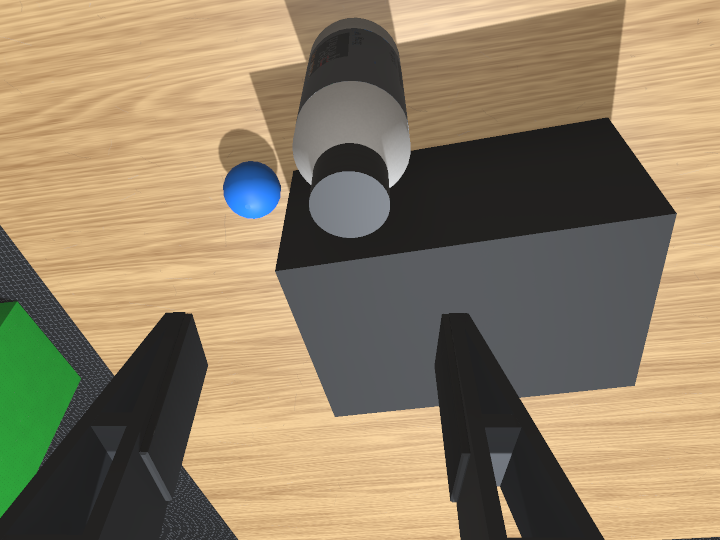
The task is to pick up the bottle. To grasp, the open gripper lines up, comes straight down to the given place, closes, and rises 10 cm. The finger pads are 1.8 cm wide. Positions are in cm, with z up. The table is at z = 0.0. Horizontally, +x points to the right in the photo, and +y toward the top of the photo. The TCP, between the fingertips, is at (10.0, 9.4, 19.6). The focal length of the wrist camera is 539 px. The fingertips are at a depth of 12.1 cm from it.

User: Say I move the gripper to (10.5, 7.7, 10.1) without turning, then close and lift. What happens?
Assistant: It's held firmly, and lifts cleanly.

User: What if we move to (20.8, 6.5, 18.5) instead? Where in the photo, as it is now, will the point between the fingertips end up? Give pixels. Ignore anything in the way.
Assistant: (719, 380)

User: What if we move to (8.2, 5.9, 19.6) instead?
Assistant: (258, 424)

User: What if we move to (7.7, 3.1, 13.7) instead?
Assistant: (277, 328)
